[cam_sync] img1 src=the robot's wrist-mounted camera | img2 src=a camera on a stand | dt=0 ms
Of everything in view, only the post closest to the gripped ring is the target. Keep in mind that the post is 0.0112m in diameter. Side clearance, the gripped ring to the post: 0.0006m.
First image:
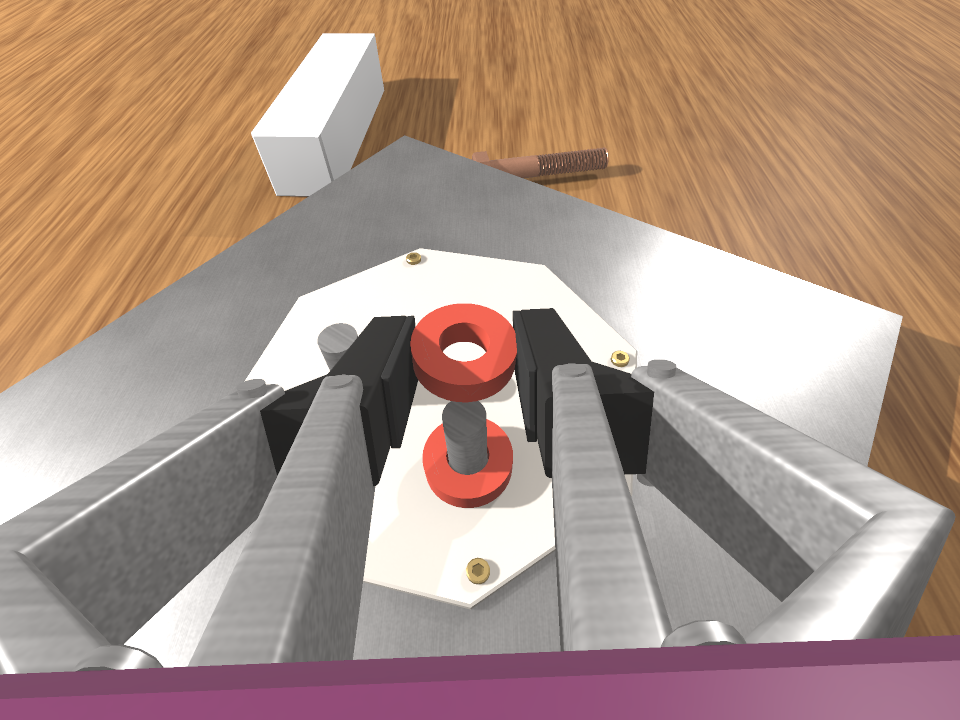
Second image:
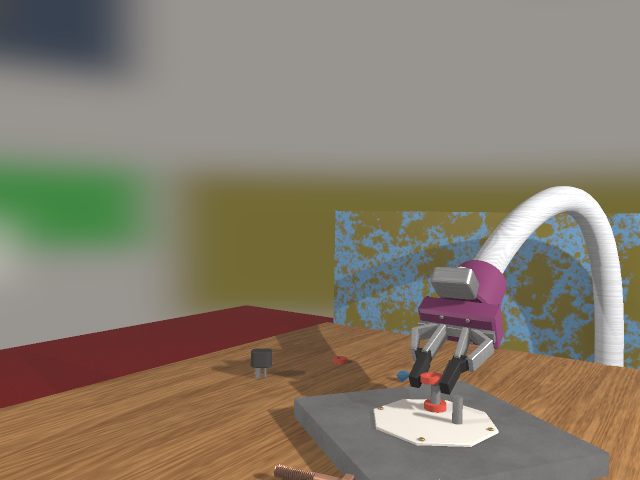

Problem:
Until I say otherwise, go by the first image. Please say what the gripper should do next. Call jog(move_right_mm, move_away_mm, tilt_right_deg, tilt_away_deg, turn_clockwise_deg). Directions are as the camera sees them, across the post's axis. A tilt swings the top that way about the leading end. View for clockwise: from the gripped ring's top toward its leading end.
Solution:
jog(-1.2, -12.2, -3, 0, 0)
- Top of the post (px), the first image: (464, 415)
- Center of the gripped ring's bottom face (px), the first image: (464, 360)
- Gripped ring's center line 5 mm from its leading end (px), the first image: (464, 347)
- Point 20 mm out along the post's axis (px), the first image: (459, 367)
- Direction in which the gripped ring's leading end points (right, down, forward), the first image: [-0.03, 0.62, 0.78]
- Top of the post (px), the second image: (435, 384)
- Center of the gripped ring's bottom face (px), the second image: (431, 381)
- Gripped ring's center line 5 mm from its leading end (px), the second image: (431, 377)
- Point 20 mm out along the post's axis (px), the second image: (436, 367)
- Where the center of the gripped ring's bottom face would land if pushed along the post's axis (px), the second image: (431, 387)
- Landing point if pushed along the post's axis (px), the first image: (465, 375)
